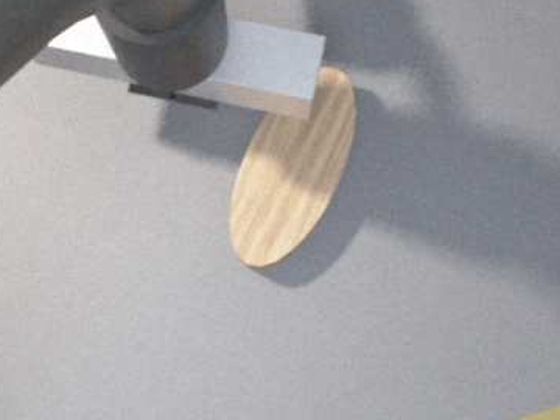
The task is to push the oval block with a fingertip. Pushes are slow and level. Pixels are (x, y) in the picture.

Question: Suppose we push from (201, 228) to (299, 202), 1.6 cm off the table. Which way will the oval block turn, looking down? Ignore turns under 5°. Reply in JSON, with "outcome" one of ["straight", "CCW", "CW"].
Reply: {"outcome": "CCW"}
